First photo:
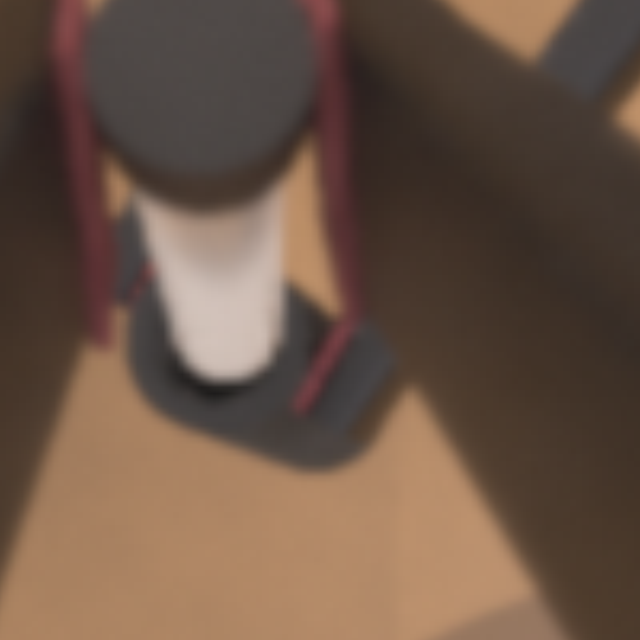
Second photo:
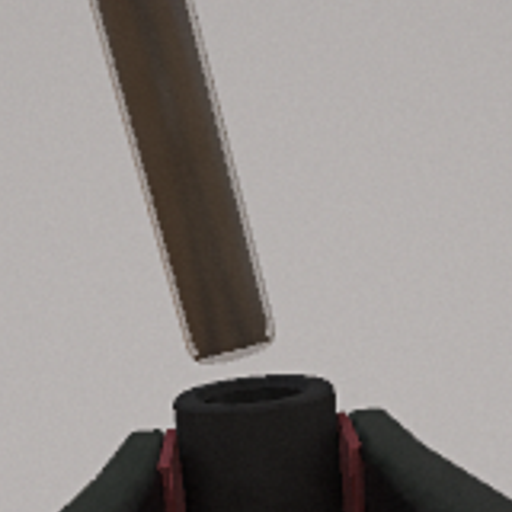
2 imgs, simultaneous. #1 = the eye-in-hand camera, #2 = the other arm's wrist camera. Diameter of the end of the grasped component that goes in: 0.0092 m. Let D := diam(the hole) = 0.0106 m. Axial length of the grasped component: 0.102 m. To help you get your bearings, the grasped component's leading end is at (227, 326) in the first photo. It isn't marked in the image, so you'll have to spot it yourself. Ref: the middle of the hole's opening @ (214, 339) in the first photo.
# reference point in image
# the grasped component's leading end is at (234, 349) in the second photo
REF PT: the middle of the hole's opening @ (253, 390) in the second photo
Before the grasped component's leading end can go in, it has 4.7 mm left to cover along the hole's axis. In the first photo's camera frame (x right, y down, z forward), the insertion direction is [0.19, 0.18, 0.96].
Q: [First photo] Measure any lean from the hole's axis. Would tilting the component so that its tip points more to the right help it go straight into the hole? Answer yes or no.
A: yes
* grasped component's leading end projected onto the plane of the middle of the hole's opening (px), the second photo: (238, 394)
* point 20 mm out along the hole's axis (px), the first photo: (166, 311)
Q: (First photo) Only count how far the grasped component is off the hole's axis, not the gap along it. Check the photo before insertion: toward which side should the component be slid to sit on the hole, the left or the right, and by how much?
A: The left, 2.1 mm
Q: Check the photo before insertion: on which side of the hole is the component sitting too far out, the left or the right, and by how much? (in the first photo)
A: The right, 2.1 mm
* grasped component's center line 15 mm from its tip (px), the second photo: (195, 202)
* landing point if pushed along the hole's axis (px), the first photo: (237, 333)
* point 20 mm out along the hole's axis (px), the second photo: (233, 191)
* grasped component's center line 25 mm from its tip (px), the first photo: (223, 286)
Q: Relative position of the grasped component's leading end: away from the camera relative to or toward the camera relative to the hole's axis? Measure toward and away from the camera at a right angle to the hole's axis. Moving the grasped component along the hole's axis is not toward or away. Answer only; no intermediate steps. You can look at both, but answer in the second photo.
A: toward
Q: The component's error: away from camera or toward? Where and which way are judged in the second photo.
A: Toward the camera.
